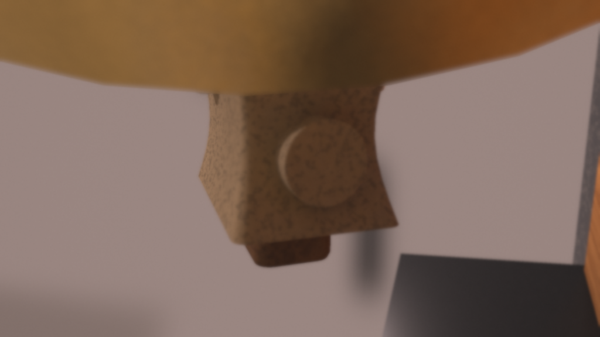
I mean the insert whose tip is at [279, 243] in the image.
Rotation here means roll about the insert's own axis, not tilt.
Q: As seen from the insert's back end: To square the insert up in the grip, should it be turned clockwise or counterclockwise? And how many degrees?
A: Clockwise, 19°

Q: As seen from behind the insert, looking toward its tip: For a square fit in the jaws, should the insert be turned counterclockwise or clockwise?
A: Clockwise

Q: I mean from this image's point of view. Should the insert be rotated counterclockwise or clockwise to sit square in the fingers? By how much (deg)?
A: Clockwise, 19°

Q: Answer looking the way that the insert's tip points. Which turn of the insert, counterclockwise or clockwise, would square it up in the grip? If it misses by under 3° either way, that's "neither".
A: Clockwise
